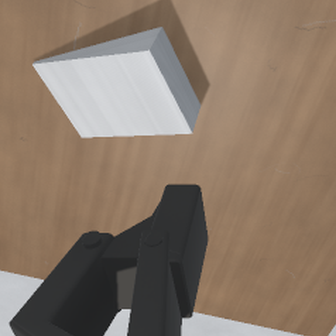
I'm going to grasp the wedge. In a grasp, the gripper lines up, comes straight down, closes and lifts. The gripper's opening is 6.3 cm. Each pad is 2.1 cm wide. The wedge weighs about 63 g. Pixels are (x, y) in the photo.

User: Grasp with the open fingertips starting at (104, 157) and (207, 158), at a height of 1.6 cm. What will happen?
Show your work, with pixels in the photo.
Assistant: Way in: clear.
Between the pads: nothing. They close 0.8 cm to the side of it.
Answer: The fingers miss it, and close on air.
